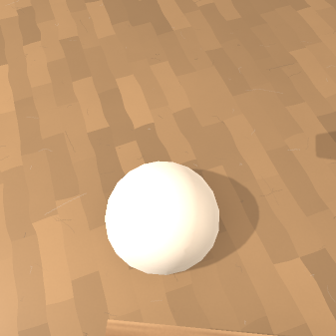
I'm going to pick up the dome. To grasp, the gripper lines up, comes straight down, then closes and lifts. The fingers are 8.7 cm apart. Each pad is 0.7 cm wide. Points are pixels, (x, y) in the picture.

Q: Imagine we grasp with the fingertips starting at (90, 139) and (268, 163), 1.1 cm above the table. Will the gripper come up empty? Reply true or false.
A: true
